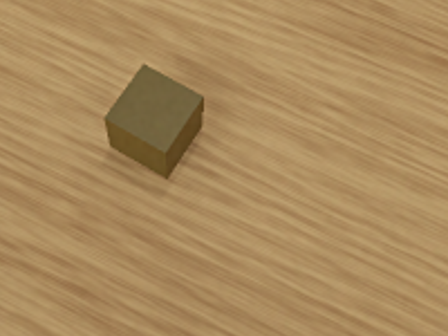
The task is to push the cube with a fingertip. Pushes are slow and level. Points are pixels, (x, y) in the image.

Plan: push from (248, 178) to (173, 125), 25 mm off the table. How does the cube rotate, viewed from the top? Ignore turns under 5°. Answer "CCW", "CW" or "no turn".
no turn
